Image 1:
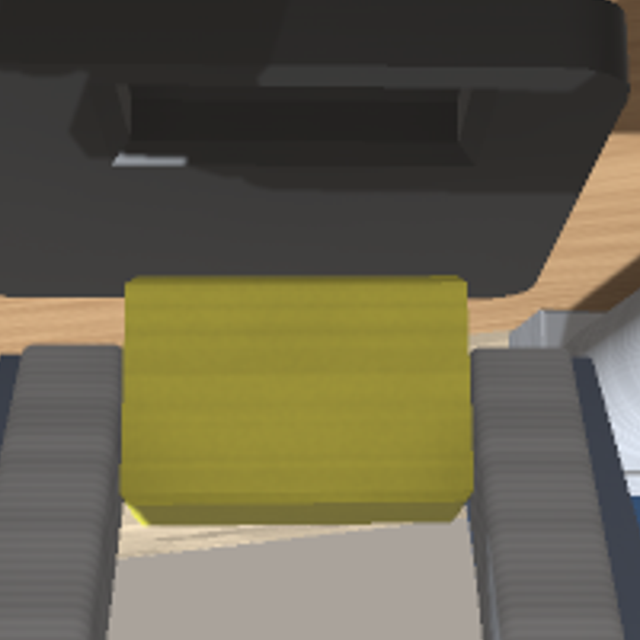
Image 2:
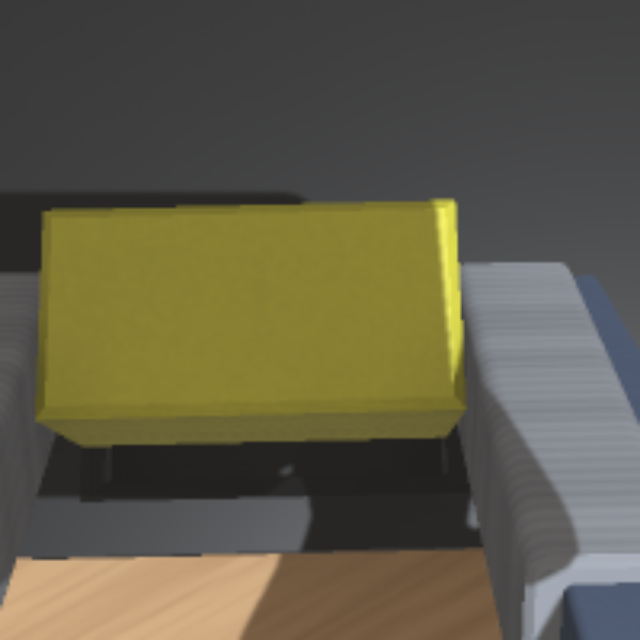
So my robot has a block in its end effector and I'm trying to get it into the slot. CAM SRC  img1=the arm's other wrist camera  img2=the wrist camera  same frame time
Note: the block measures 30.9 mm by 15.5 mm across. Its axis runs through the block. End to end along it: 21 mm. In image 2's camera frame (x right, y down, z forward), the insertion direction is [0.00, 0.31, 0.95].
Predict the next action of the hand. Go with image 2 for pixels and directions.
It's lined up and straight, so push it straight in.
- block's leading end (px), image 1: [296, 296]
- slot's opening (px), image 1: [294, 128]
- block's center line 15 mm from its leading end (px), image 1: [297, 453]
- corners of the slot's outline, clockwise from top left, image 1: [111, 92], [476, 95], [458, 160], [129, 158]
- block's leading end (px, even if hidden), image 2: [263, 352]
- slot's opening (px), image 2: [273, 381]
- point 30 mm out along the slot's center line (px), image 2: [259, 323]
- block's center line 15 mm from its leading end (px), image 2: [253, 319]
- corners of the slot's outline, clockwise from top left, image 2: [105, 294], [439, 286], [448, 472], [101, 480]
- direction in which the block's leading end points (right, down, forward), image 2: [0.01, 0.30, 0.95]
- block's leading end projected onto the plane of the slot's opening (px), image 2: [270, 381]
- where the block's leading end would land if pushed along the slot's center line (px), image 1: [297, 128]

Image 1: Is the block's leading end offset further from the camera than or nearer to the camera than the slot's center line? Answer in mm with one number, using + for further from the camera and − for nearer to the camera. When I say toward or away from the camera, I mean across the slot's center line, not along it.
0
